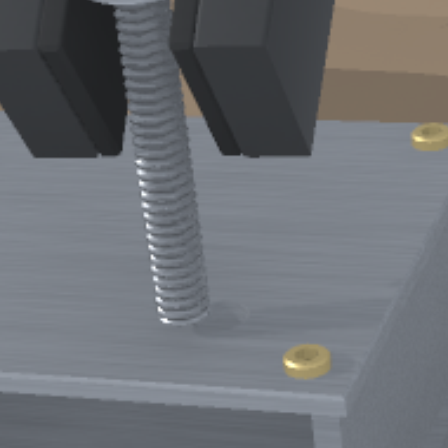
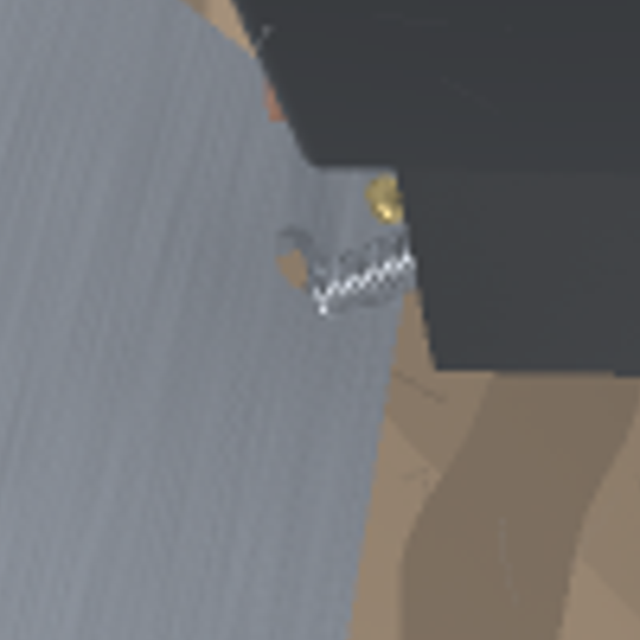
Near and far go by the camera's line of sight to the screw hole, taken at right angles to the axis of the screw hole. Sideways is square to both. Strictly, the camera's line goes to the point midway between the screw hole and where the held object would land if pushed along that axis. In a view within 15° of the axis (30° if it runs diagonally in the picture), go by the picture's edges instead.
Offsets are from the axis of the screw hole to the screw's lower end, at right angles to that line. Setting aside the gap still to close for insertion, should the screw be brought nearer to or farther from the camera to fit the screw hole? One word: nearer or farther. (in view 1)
farther
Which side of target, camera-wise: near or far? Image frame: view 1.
Near.
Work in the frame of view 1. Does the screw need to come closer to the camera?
No.
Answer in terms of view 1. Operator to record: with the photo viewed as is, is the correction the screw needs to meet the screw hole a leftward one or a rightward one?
Rightward
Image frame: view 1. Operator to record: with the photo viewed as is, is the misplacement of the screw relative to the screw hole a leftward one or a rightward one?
Leftward
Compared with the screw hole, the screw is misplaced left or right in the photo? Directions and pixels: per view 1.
Left
